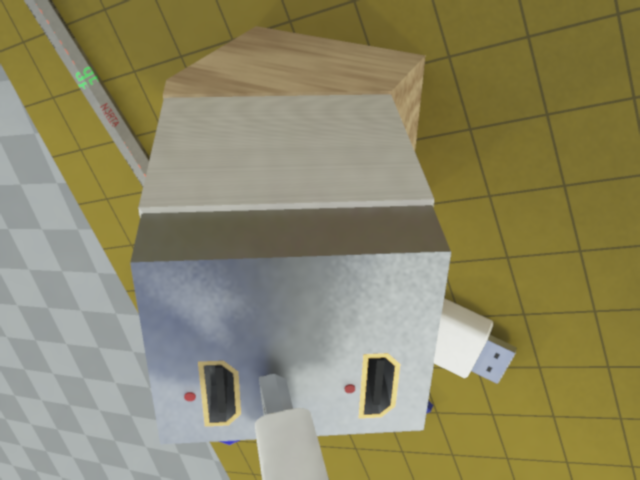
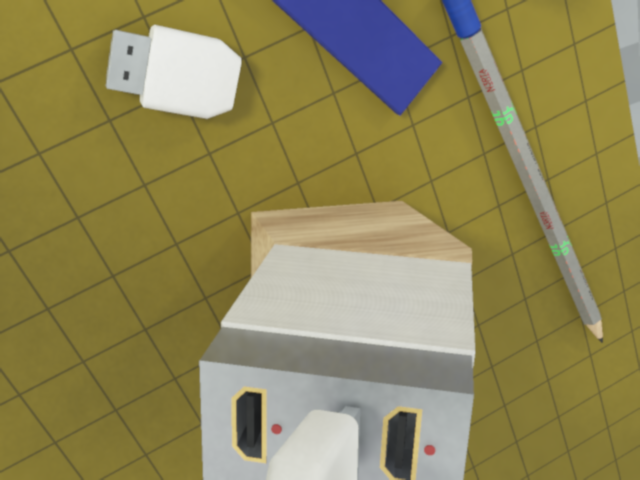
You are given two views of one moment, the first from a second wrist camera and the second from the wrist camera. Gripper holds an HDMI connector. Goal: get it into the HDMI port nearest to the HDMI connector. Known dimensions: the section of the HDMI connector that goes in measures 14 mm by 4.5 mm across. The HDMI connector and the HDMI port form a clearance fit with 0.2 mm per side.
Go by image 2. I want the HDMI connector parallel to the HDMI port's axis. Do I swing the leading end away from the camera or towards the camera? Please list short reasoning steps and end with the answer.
Leading end at [347, 442]
10 mm back along its center line: [330, 469]
If it were straight, that would be at [339, 478]
The difference has a component of 6.4 px towards the camera
At about 4.91 px/mm, that's 6.4 / 4.91 = 1.3 mm
Its tail end leans asin(1.3 / 10) = 7° that way, so its leading end points away from the camera
So: Towards
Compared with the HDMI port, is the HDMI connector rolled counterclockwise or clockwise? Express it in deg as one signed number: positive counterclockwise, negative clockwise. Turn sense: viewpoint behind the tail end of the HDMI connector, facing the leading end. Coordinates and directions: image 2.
3
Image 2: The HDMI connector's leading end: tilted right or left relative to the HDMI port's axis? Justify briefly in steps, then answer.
Leading end at [347, 442]
10 mm back along its center line: [330, 469]
If it were straight, that would be at [339, 478]
The difference has a component of 10.1 px left
At about 6.05 px/mm, that's 10.1 / 6.05 = 1.7 mm
Its tail end leans asin(1.7 / 10) = 10° that way, so its leading end points right
So: Right
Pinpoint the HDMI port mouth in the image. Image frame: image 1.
[220, 394]
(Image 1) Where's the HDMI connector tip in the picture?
[274, 397]
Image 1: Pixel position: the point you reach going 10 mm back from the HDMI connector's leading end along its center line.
[285, 447]
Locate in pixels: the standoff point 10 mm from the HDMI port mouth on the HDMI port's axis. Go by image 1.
[218, 440]
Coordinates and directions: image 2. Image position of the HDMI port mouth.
[400, 445]
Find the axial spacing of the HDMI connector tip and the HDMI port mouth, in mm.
1.2 mm
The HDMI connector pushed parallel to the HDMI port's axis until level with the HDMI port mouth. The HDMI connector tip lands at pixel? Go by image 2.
[348, 438]
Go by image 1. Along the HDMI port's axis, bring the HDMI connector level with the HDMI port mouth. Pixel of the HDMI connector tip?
[274, 391]
